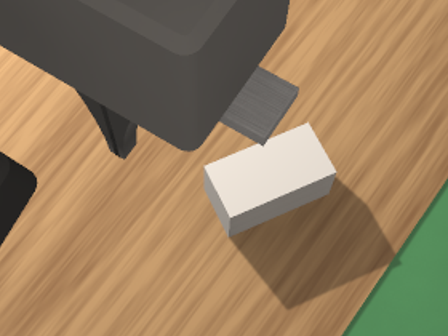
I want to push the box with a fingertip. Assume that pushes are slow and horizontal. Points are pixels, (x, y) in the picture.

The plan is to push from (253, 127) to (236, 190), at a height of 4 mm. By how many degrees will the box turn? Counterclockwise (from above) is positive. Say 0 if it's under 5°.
30
